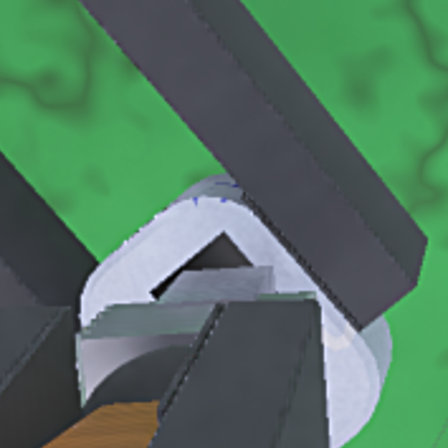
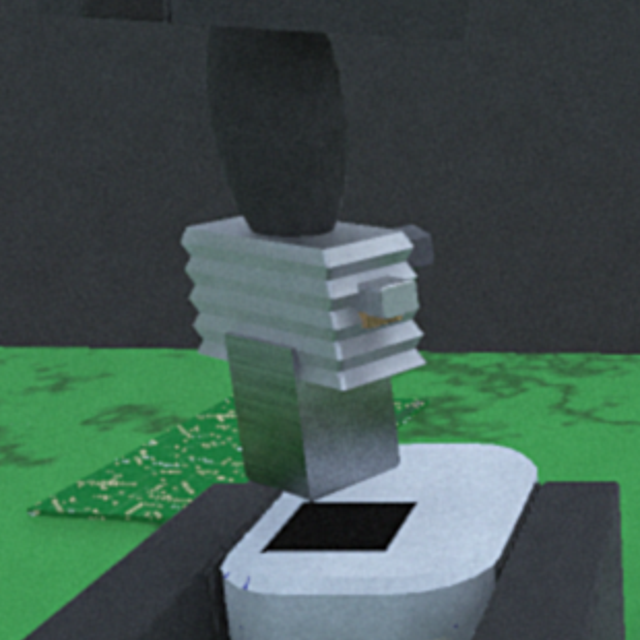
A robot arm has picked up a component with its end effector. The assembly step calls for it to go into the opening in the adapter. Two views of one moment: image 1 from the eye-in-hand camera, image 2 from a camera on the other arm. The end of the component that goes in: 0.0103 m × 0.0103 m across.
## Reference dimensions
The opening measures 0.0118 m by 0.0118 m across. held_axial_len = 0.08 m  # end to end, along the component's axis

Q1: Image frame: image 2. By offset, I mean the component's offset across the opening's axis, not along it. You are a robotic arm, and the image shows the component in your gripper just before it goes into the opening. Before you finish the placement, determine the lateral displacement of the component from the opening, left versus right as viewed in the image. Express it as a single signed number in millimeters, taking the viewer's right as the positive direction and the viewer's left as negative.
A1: -1 mm
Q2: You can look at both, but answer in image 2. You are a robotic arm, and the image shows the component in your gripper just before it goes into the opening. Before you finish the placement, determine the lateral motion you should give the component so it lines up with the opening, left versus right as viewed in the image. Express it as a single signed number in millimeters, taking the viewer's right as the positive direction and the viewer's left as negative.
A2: +1 mm
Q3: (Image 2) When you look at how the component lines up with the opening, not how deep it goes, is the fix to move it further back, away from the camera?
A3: No
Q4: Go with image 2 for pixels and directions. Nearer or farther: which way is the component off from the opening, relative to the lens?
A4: Farther
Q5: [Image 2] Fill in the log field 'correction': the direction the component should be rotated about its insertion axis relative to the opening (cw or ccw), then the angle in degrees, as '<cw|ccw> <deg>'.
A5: ccw 35.6
